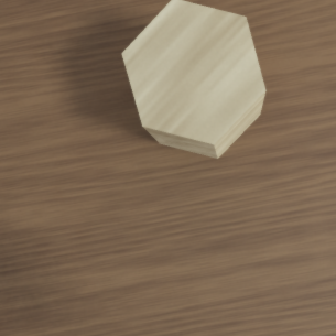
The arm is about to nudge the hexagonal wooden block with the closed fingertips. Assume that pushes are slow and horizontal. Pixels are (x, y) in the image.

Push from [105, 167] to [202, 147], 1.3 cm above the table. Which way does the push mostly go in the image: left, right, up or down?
right

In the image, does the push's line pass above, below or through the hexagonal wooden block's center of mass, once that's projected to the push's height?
Below it

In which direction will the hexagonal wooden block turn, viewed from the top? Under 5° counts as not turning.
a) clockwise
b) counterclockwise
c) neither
b
